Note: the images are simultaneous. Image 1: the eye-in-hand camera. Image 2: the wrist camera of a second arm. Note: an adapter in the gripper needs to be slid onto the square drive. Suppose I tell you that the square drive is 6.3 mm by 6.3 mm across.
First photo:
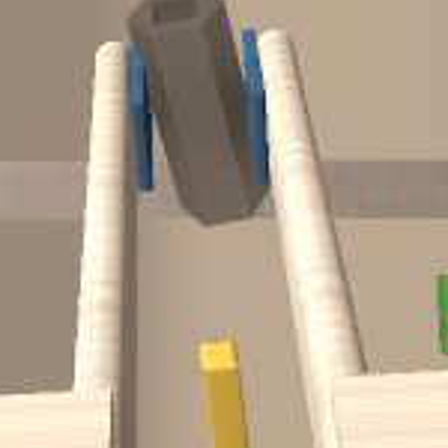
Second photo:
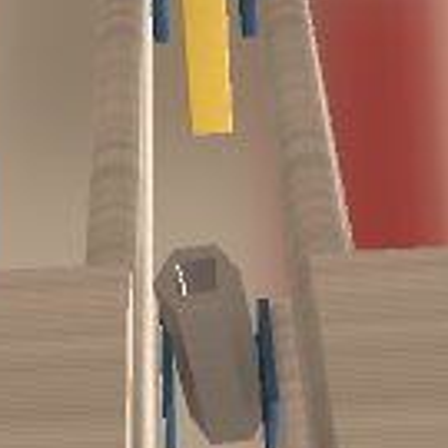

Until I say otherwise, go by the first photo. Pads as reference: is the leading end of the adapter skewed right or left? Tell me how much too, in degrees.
9° right

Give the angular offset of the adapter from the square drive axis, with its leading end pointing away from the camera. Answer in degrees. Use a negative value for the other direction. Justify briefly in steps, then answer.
If it were straight, the adapter would be seen about 54° from end-on
It's seen about 51° from end-on
Its tail end leans 54 - 51 = 3° toward the camera, so its leading end points away from the camera
Answer: 3

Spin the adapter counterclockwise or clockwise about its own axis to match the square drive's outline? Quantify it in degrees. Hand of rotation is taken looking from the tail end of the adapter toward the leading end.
1° counterclockwise
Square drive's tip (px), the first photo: (219, 352)
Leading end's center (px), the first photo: (225, 197)
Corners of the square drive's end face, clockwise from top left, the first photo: (203, 342), (233, 339), (235, 361), (205, 364)
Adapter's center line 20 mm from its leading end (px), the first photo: (198, 97)
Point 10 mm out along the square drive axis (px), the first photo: (213, 307)
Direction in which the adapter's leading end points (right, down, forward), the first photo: [0.25, 0.84, 0.47]
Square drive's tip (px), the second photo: (210, 121)
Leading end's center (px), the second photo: (195, 276)
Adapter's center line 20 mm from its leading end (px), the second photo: (215, 352)
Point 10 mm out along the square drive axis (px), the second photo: (213, 166)
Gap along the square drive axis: 34.0 mm
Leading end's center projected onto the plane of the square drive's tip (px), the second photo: (184, 133)
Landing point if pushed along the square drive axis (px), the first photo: (243, 358)

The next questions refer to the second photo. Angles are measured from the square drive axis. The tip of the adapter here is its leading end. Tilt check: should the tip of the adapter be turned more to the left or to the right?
right

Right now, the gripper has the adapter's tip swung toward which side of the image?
Left
